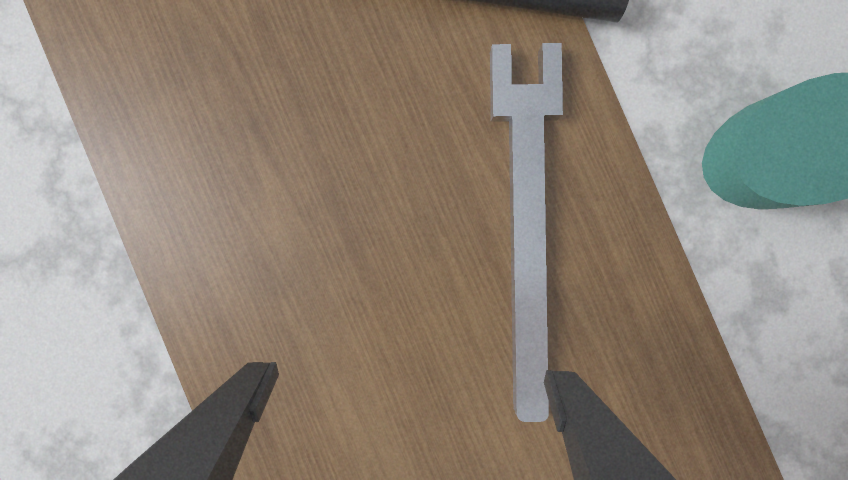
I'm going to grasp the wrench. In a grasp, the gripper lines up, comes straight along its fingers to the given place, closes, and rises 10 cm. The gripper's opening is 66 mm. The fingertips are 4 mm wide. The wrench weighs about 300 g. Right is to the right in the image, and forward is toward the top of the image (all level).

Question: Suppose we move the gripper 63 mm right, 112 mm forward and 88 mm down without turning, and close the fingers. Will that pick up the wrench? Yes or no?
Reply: No
